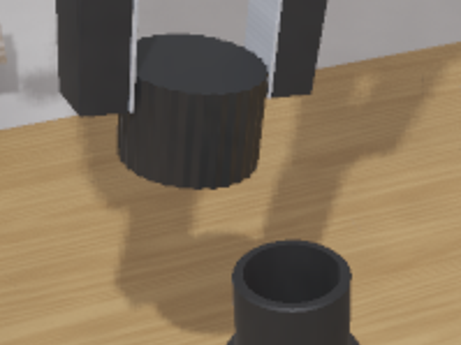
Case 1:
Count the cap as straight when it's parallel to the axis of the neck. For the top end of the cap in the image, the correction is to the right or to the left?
left
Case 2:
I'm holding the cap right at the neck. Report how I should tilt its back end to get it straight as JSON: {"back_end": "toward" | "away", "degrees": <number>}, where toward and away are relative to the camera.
{"back_end": "toward", "degrees": 4}
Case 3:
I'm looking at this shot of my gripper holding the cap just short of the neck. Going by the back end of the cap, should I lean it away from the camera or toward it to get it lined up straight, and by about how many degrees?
Toward the camera, 4°
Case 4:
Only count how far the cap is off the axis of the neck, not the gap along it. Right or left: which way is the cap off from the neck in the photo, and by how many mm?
Left, 19.1 mm
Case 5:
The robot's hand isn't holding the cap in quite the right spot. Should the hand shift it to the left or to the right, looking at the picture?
It should shift it to the right.
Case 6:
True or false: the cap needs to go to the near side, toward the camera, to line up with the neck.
True
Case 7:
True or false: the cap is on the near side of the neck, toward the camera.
False
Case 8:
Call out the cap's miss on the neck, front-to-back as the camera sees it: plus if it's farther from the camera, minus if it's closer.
+26.9 mm
